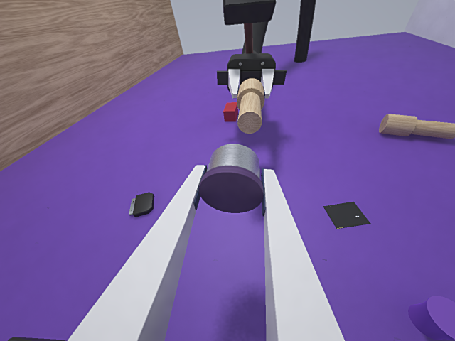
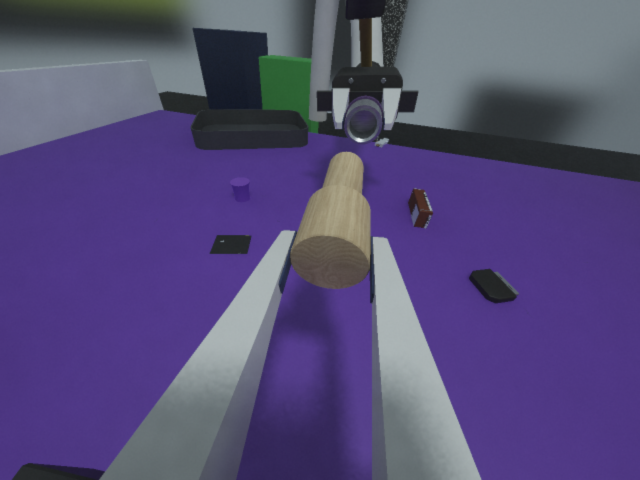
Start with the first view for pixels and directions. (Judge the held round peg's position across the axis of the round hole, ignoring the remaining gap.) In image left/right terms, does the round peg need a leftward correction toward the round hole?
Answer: Yes

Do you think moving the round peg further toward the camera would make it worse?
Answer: No

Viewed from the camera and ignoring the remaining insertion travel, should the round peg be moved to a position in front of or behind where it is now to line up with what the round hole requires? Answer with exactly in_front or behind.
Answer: in_front

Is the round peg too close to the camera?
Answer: No.
